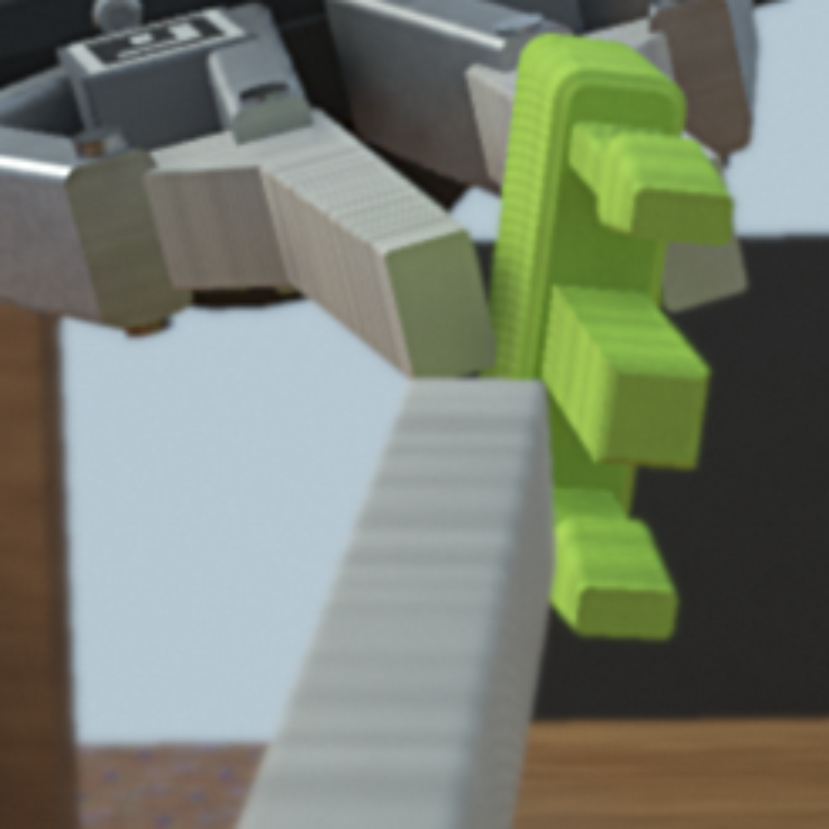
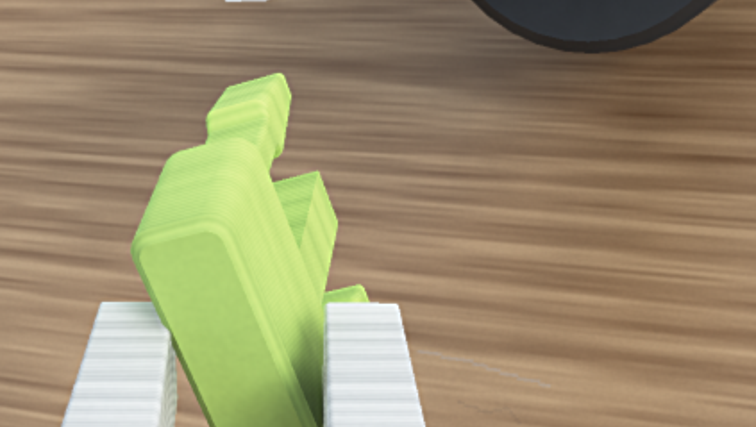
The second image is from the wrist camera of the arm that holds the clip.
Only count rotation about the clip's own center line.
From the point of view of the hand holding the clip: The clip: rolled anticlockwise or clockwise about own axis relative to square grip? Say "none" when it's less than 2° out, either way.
anticlockwise
